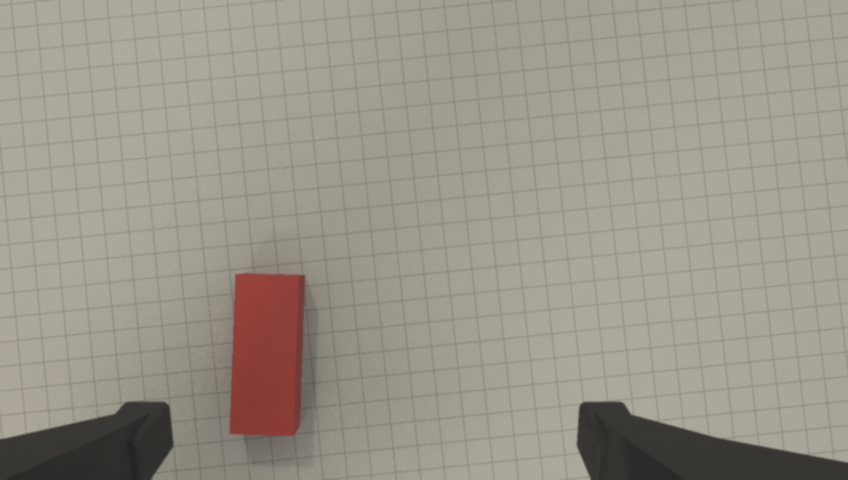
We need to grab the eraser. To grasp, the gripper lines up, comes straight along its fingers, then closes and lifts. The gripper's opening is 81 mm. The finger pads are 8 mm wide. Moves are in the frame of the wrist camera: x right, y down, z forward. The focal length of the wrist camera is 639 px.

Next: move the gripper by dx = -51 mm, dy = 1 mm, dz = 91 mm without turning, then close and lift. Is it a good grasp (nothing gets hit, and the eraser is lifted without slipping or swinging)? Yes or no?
Yes

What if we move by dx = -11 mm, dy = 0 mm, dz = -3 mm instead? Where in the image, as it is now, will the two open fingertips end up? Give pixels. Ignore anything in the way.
(111, 429) and (526, 430)

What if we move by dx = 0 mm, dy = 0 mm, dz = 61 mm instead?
(253, 365) and (527, 365)

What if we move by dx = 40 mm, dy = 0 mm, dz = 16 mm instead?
(376, 404) and (736, 404)

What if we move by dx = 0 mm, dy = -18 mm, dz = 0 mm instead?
(172, 336) and (577, 336)

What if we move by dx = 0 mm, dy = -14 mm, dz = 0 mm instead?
(172, 354) and (577, 354)

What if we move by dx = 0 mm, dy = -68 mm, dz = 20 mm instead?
(206, 106) and (556, 106)

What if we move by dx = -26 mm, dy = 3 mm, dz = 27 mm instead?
(107, 405) and (441, 405)
